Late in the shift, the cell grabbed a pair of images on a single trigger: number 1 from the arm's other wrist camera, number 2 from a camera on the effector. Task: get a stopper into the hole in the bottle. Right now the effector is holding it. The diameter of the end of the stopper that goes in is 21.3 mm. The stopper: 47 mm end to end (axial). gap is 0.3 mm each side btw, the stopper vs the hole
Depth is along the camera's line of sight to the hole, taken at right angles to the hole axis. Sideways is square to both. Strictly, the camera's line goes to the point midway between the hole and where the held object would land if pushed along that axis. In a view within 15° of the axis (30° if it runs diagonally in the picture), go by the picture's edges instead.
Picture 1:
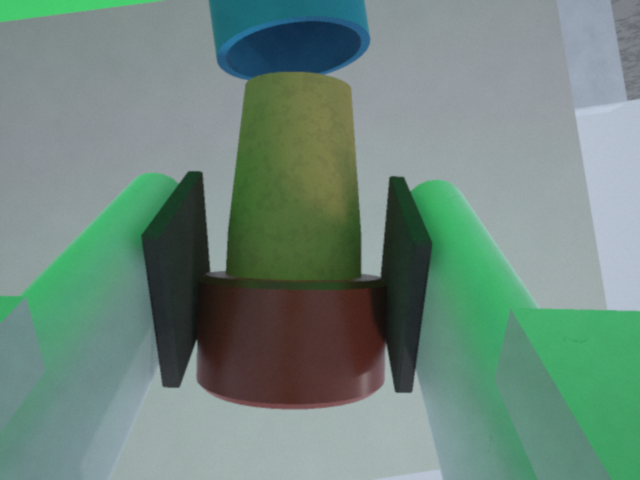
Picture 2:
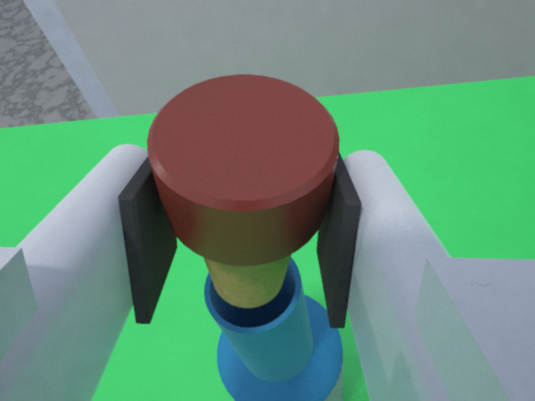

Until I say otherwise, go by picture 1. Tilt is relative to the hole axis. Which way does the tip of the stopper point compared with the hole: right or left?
Right

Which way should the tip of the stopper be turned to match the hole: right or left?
Left

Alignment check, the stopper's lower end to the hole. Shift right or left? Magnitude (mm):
Right, 0.1 mm

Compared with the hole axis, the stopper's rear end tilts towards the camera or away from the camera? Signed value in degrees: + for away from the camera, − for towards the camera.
2

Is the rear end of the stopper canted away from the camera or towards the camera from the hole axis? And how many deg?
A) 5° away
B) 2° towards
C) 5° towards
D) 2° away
D
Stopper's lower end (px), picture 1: (298, 89)
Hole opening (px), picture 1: (294, 53)
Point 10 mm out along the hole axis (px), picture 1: (302, 114)
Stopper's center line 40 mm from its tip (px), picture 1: (292, 337)
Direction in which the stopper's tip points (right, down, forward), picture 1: [0.02, -1.00, 0.00]
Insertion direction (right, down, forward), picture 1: [-0.14, -0.99, 0.04]
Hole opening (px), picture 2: (252, 284)
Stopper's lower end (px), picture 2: (248, 274)
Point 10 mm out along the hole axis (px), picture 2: (244, 266)
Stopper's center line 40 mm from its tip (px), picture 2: (244, 160)
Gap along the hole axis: 5.8 mm
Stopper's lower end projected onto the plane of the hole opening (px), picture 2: (252, 284)
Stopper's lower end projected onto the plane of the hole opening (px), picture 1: (293, 54)
